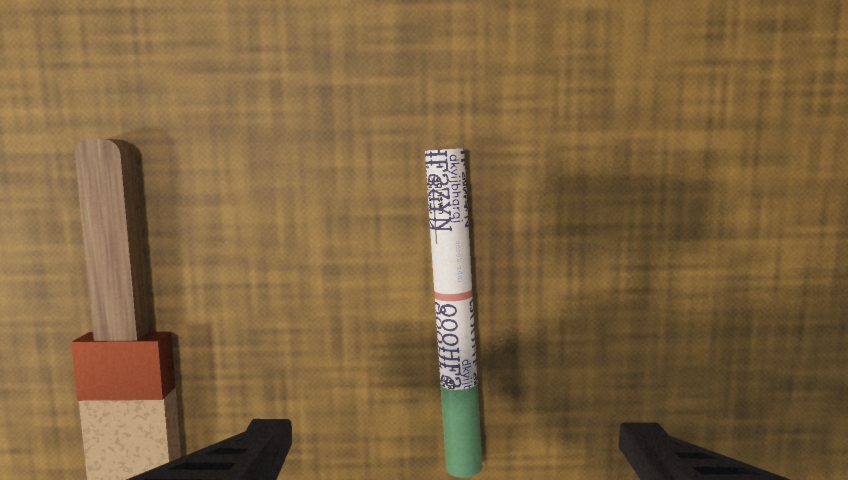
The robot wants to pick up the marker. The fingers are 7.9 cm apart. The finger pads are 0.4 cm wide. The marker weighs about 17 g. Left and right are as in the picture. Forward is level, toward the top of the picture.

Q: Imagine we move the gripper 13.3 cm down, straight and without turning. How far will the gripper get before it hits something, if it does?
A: About 11.5 cm

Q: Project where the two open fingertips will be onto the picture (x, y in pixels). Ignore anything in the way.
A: (353, 293) and (521, 295)

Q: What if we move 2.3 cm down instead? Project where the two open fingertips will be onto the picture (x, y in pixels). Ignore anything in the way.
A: (310, 392) and (590, 395)

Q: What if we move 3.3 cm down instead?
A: (316, 377) and (580, 380)

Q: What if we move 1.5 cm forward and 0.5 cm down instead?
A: (294, 362) and (614, 366)
